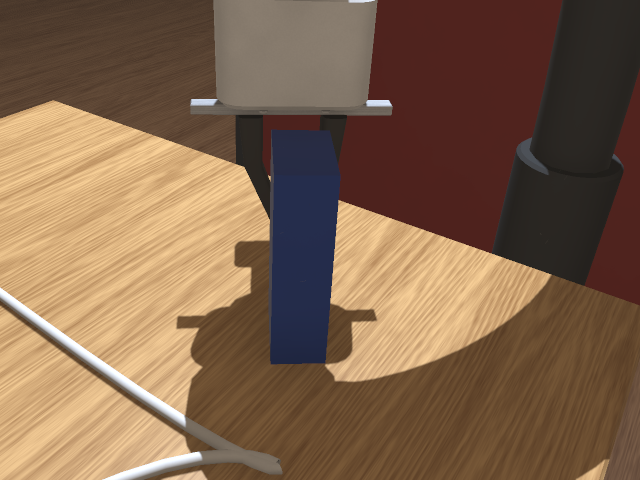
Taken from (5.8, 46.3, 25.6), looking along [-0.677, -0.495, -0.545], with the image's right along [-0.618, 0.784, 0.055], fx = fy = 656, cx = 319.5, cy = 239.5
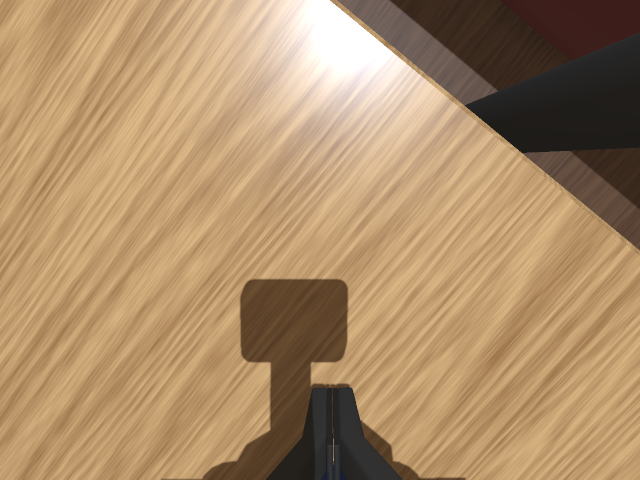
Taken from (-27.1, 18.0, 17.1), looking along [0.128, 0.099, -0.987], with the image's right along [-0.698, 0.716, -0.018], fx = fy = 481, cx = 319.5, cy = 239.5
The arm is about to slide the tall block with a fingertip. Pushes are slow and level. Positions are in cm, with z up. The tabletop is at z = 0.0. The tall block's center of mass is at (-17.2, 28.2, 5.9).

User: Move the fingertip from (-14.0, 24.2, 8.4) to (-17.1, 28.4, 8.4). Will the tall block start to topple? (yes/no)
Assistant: yes
